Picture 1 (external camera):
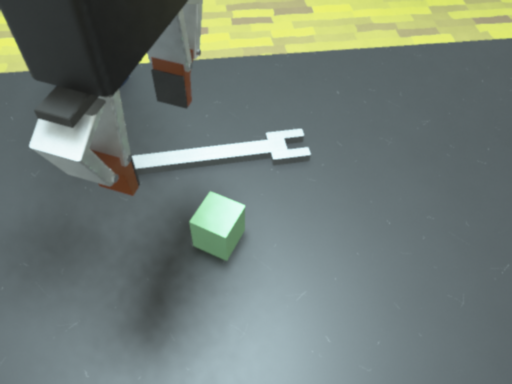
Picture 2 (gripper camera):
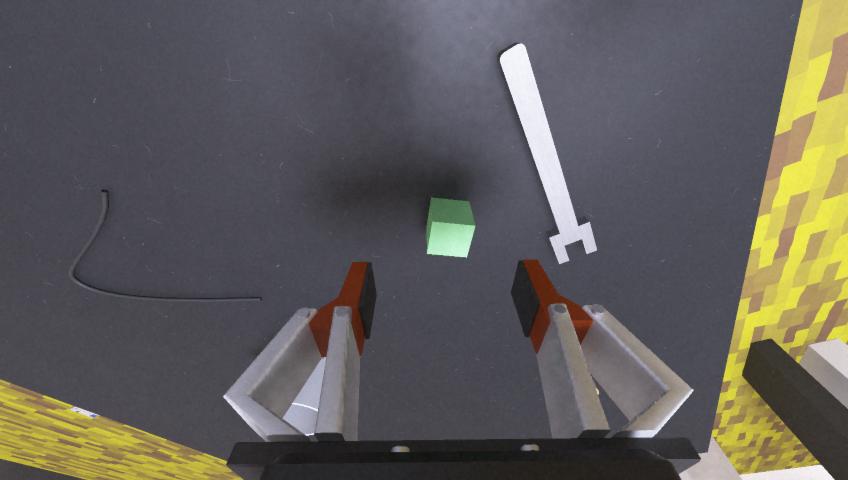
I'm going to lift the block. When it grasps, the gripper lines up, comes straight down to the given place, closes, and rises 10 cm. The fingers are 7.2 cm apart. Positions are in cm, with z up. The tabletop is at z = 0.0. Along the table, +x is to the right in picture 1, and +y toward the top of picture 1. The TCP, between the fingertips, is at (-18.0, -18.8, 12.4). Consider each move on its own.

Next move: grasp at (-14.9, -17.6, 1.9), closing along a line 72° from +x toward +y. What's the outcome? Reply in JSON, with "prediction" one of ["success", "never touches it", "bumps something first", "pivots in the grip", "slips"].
{"prediction": "success"}

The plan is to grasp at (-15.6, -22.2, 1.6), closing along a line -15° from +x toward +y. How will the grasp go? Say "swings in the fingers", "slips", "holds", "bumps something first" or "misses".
misses

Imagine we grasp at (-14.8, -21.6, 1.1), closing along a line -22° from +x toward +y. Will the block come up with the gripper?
No.
